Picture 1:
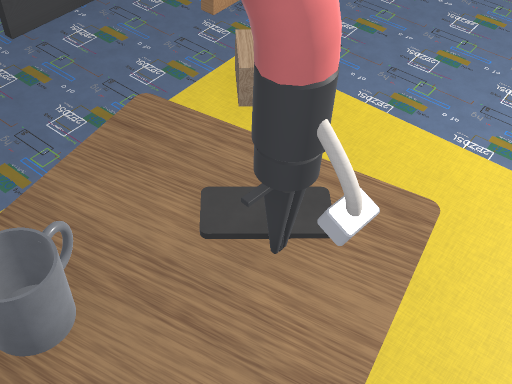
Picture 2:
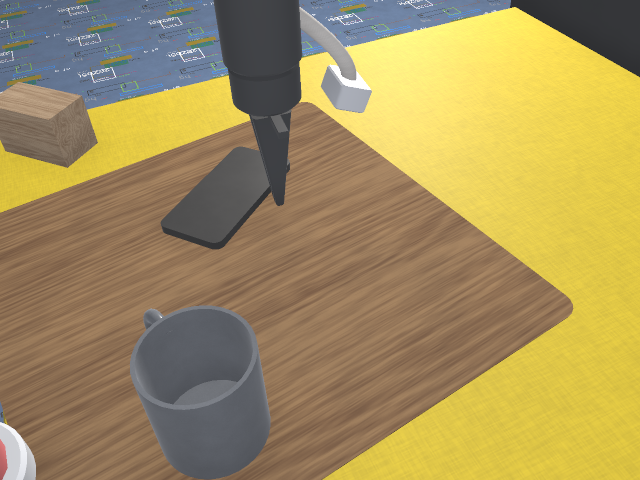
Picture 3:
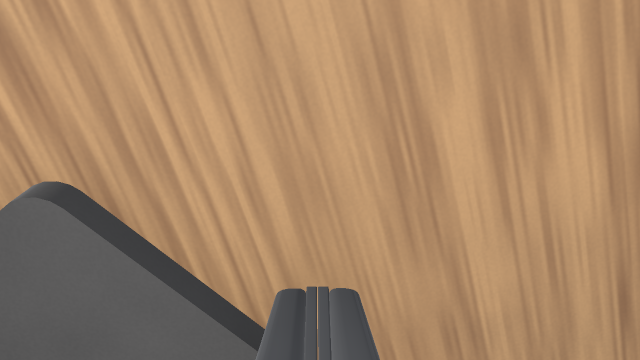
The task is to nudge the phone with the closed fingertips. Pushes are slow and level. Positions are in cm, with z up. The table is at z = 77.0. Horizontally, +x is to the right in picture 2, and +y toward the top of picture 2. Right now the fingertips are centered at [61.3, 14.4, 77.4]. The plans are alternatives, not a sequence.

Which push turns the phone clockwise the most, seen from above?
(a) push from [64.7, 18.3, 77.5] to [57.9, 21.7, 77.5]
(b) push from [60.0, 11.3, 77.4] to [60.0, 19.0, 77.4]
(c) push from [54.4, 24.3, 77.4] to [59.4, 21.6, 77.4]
(c)

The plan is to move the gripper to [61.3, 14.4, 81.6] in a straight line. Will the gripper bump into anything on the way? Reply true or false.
false

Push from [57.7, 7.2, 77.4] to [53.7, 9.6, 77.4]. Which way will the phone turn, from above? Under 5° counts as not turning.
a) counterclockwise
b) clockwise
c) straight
b
